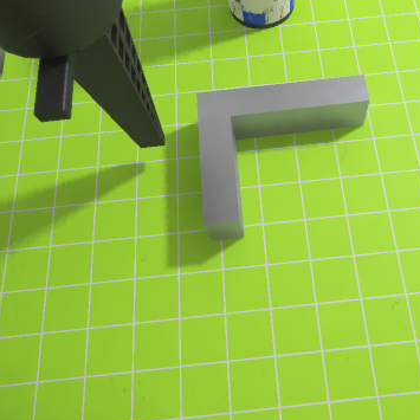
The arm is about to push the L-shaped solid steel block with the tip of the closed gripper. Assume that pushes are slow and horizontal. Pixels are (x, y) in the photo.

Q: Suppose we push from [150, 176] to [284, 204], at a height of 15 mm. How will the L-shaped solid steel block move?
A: It slides, and turns counterclockwise by about 40° (seen from above).
